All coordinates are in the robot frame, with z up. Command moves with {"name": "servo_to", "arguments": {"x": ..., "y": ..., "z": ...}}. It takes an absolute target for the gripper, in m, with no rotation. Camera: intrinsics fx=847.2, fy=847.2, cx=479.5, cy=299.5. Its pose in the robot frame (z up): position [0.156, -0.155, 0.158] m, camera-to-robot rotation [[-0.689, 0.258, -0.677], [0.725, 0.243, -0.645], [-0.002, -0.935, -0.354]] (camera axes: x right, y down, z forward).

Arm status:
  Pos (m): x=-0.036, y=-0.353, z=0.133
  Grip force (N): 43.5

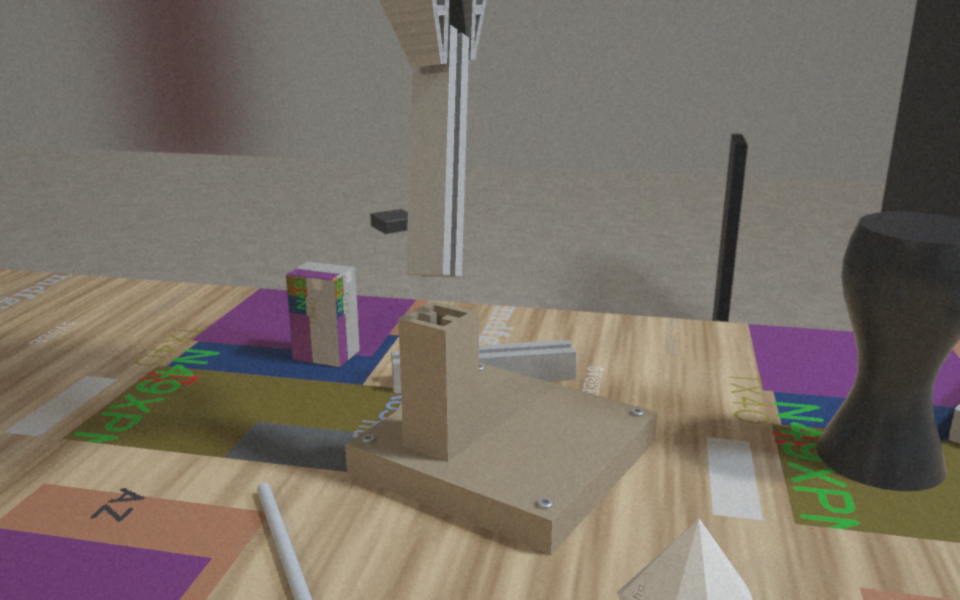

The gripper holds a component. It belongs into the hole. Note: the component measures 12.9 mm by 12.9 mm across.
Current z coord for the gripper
0.133
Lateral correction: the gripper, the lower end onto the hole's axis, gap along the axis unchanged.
{"name": "servo_to", "arguments": {"x": -0.036, "y": -0.351, "z": 0.133}}
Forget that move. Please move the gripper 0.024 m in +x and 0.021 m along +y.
{"name": "servo_to", "arguments": {"x": -0.012, "y": -0.332, "z": 0.133}}
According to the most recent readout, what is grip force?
43.5 N
